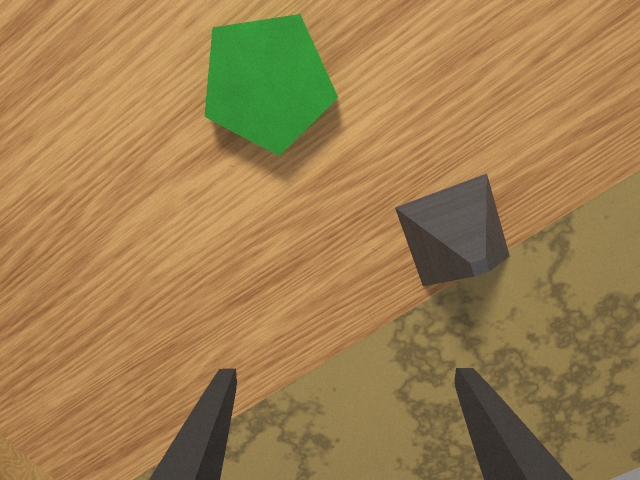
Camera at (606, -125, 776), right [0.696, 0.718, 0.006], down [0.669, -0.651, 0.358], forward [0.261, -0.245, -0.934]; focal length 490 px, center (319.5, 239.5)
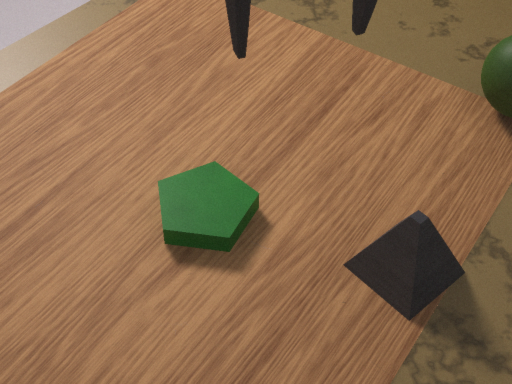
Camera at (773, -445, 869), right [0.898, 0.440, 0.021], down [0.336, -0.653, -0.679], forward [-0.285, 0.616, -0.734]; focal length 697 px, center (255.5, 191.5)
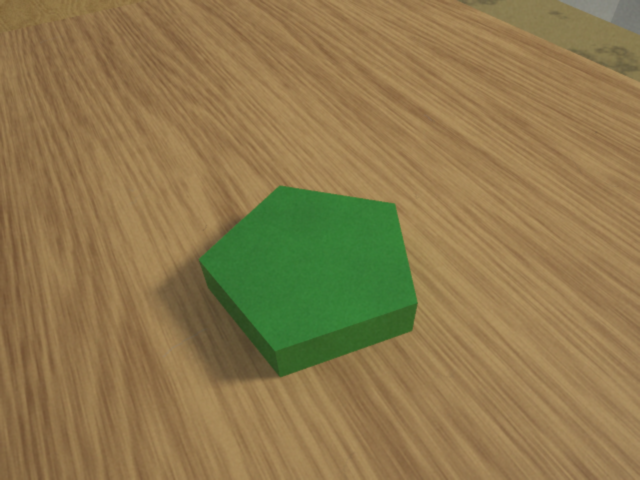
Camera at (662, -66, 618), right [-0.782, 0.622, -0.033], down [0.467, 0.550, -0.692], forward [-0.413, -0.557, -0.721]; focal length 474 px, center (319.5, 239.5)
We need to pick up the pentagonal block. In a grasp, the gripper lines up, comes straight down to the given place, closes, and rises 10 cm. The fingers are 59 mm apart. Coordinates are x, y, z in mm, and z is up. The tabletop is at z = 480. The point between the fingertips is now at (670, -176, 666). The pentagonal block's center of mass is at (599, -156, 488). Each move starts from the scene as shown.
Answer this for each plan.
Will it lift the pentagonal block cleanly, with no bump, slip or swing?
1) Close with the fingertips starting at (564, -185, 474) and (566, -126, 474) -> No.
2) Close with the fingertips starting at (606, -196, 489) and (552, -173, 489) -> No.
